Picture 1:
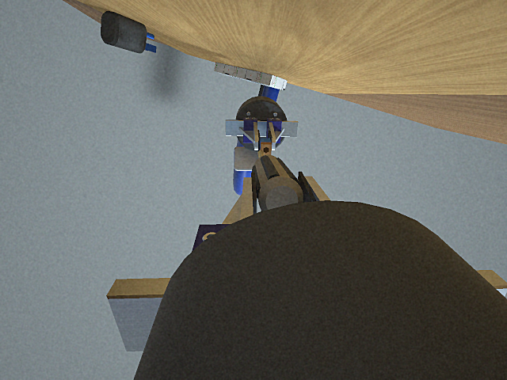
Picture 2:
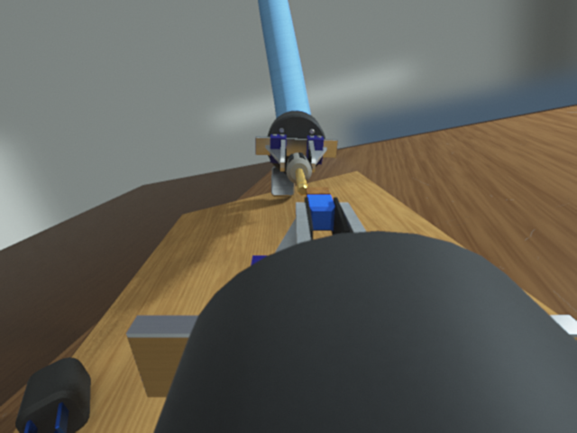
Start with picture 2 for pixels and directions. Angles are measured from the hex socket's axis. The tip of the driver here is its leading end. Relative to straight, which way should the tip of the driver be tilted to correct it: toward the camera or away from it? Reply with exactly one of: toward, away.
away

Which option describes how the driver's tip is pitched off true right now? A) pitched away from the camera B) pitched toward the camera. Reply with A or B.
B

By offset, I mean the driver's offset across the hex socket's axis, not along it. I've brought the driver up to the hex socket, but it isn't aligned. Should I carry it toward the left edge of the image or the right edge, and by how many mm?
The right edge, 6 mm

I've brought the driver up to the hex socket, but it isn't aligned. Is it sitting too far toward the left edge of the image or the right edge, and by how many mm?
The left edge, 6 mm

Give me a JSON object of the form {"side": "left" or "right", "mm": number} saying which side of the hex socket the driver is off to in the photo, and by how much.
{"side": "left", "mm": 6}
